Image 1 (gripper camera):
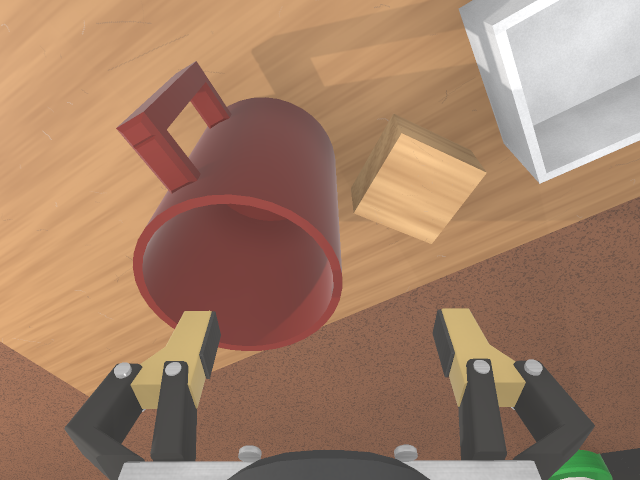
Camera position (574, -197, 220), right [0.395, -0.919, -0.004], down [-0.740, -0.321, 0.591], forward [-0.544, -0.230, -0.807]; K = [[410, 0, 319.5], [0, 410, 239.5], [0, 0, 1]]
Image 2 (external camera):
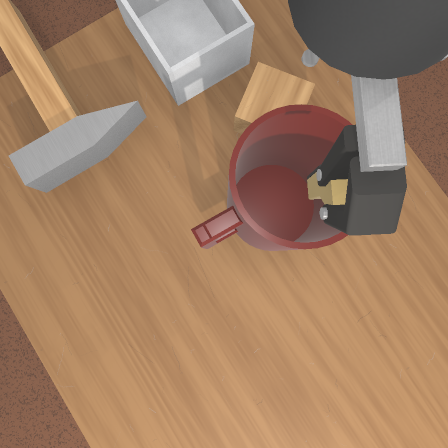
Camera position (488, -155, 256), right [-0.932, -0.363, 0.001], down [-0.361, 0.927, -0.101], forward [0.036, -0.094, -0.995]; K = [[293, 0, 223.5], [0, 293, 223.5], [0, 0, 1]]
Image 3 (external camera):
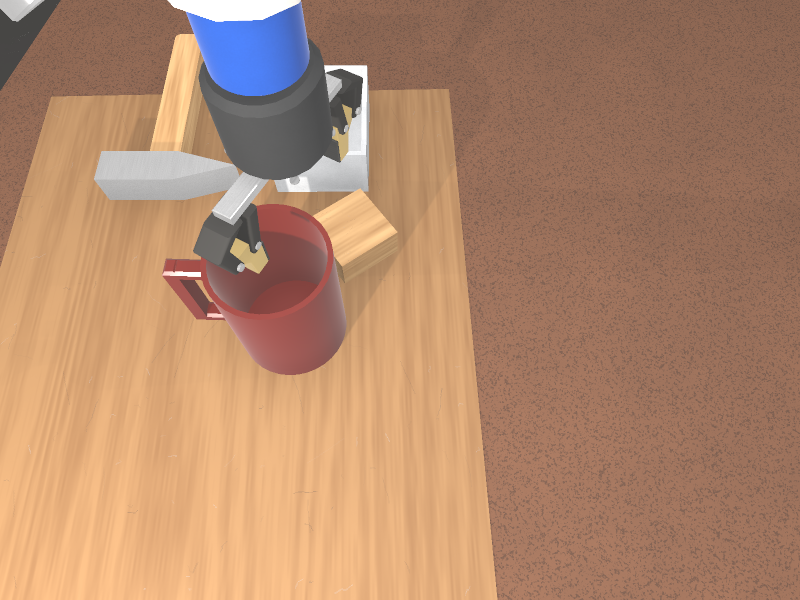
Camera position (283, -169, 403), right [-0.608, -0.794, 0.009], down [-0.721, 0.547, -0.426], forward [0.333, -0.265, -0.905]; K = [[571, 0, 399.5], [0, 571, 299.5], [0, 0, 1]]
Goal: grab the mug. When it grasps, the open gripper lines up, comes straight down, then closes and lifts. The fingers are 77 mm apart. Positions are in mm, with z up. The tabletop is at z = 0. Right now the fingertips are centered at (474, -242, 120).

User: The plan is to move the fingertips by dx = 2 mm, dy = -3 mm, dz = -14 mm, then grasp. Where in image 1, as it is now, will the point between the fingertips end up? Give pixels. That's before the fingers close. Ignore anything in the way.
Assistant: (334, 293)

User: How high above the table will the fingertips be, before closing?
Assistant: 105 mm

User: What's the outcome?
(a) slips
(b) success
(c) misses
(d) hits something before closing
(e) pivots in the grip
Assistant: c
